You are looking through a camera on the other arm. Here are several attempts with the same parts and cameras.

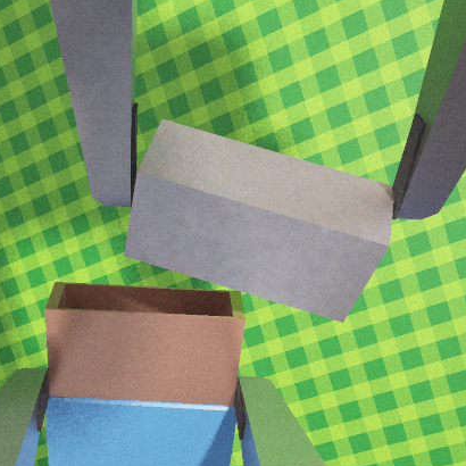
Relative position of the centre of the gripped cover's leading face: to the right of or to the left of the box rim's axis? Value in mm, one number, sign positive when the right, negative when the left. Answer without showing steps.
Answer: 18.1
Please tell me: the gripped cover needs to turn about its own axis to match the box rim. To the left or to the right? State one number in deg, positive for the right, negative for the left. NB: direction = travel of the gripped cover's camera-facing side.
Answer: 11
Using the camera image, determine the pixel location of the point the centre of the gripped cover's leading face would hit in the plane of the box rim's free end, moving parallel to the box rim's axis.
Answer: (234, 304)

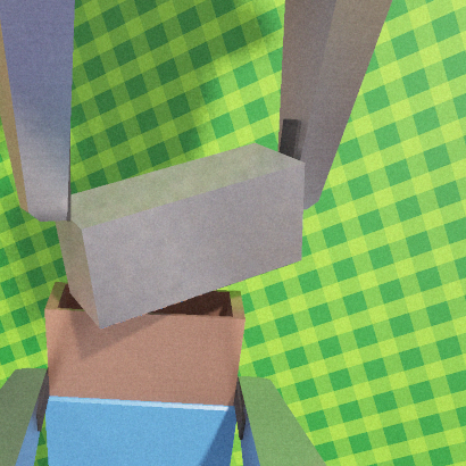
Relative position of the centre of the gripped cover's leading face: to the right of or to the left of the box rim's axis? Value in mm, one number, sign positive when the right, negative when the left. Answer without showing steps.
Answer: 7.6
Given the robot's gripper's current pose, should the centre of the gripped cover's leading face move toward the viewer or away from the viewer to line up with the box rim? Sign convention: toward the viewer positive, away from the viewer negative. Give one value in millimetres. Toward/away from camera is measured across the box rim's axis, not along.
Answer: -1.1
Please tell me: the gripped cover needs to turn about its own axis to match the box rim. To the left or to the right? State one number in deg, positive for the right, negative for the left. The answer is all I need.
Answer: -27
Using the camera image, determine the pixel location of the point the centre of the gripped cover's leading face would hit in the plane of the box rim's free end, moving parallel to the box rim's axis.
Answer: (183, 304)

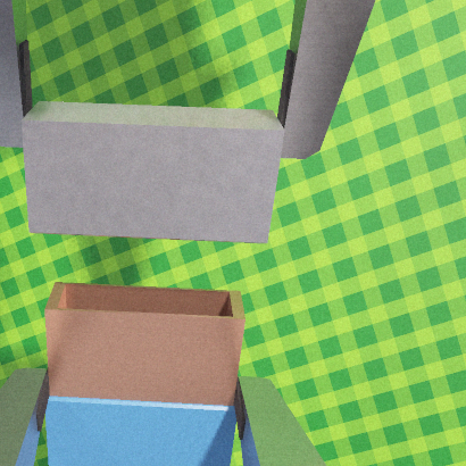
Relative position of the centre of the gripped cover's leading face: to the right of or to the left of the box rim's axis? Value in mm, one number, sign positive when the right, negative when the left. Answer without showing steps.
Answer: 0.0
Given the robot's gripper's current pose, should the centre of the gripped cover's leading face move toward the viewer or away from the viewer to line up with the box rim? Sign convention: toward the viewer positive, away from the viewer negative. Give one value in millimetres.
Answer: 0.0
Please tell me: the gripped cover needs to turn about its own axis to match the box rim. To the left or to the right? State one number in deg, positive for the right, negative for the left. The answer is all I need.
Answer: 0
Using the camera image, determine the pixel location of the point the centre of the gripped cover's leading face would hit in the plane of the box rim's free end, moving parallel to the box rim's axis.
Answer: (145, 299)

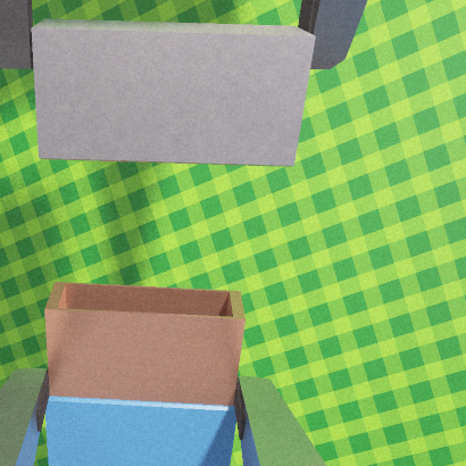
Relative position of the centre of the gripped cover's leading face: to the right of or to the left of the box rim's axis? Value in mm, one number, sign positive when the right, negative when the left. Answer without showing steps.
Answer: 2.3
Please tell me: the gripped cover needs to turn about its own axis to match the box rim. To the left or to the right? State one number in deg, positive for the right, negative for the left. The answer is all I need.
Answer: -2
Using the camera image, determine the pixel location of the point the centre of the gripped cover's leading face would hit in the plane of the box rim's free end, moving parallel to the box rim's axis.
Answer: (157, 299)

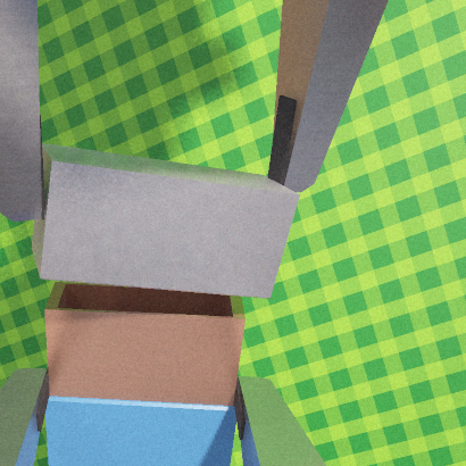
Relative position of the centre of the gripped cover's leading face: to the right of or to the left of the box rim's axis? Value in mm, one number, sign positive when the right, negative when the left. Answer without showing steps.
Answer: 0.5
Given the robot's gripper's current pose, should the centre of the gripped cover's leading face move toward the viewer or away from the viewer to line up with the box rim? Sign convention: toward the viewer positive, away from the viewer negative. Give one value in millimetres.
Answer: -6.9
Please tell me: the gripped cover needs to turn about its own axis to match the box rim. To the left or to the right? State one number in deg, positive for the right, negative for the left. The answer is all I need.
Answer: -16
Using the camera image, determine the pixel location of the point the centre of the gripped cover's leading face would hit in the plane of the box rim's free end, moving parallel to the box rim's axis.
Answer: (147, 315)

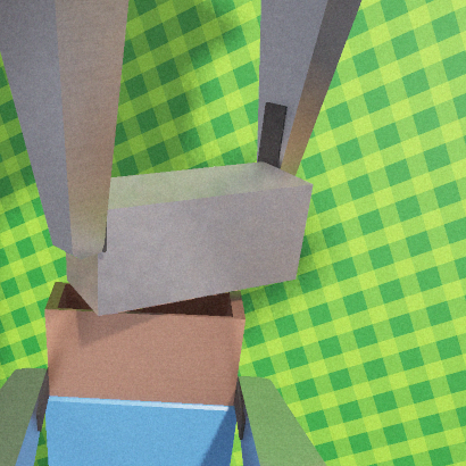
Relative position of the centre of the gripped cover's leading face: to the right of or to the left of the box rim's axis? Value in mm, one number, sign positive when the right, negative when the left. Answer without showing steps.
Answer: 7.2
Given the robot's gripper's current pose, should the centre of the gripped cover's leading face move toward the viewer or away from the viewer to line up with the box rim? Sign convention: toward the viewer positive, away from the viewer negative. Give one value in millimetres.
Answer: -0.3
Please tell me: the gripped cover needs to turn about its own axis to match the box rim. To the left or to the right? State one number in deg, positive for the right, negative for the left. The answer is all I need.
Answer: -28
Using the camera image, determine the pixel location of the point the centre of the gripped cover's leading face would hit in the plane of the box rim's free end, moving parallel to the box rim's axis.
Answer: (180, 302)

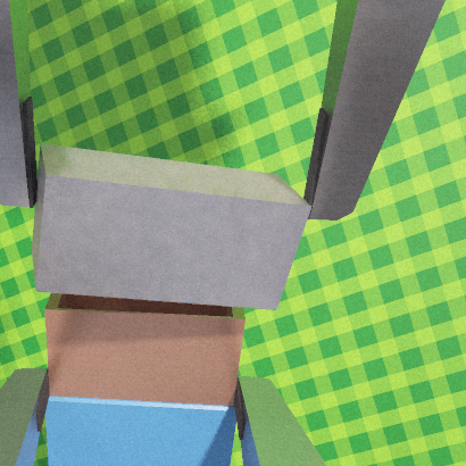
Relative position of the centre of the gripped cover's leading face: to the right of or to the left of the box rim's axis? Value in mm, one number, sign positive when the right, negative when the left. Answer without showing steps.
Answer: 1.1
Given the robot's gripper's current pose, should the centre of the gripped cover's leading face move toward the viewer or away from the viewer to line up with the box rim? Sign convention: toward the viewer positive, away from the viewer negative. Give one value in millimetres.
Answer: -11.6
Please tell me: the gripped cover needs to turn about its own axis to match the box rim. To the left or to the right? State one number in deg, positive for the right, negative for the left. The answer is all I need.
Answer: -13
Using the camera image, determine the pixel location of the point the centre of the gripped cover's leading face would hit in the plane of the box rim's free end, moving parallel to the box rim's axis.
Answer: (150, 326)

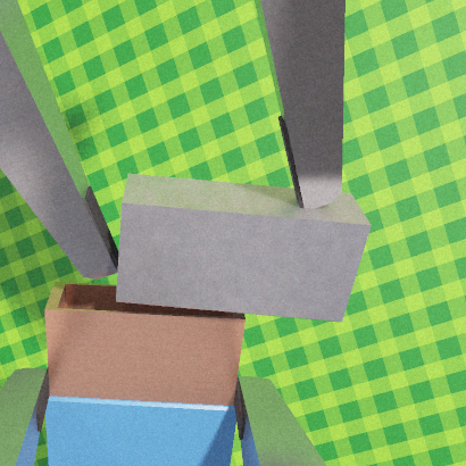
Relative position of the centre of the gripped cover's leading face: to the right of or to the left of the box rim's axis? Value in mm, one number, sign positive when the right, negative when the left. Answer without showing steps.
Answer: 16.0
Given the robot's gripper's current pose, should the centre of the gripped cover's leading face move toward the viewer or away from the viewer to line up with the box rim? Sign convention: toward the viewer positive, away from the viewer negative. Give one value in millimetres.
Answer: -0.6
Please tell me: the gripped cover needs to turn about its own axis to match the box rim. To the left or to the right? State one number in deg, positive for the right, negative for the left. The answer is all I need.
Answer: 0
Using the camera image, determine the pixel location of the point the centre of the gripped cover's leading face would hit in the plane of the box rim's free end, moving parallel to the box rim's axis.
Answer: (224, 306)
